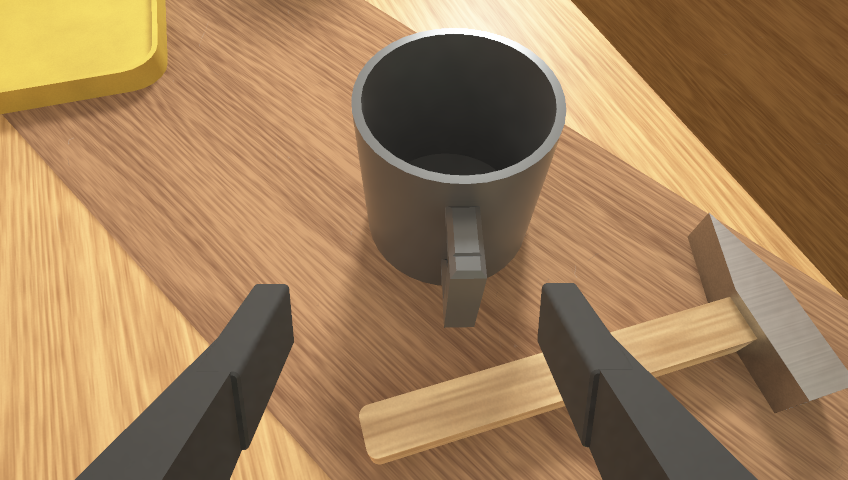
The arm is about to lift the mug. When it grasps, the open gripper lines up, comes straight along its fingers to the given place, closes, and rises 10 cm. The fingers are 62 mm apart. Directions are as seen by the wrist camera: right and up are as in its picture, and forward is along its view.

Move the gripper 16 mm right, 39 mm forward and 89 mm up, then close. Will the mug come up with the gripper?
No

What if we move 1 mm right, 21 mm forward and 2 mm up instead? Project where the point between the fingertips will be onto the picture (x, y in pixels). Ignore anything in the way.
(422, 296)

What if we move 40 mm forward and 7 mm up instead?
(417, 275)
